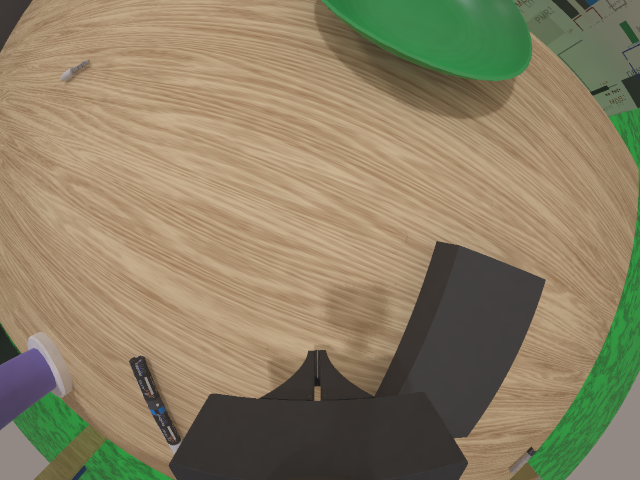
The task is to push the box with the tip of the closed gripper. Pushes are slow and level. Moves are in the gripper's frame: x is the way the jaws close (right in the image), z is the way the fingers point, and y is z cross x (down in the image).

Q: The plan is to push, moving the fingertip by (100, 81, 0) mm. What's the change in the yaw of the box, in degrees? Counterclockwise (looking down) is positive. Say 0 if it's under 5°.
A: 36

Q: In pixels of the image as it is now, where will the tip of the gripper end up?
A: (439, 423)

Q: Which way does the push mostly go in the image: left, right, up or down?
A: right

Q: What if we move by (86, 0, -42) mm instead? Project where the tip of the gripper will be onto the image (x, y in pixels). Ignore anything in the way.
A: (474, 376)
